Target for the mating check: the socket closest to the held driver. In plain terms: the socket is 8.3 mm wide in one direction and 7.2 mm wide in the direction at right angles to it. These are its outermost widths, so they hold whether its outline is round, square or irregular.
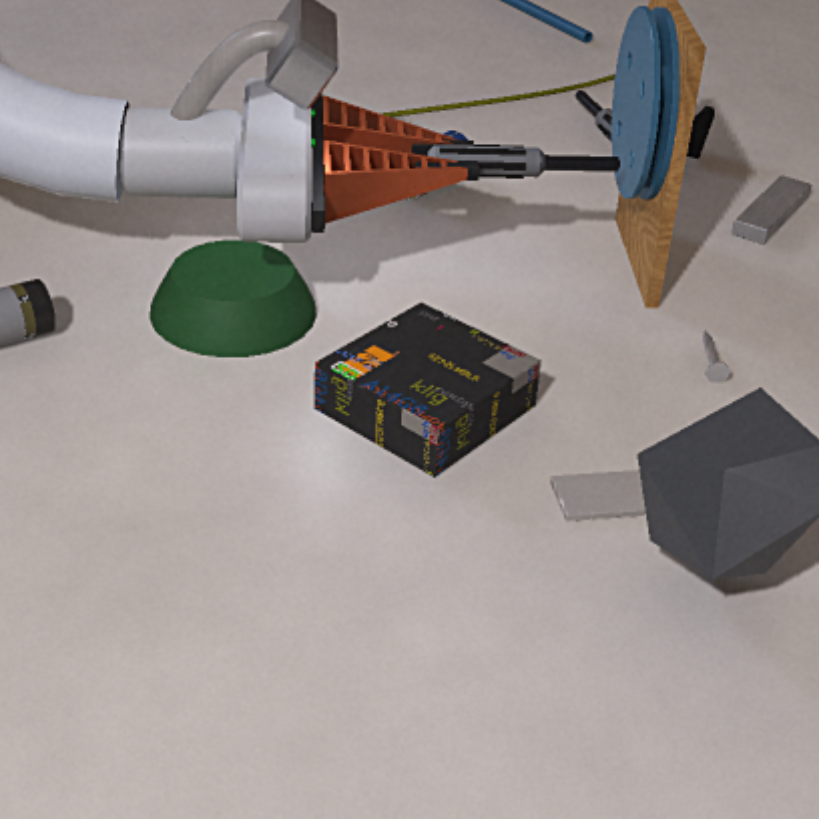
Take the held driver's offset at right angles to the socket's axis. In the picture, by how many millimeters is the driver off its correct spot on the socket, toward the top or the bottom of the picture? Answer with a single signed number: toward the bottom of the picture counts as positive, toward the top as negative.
+2.5 mm
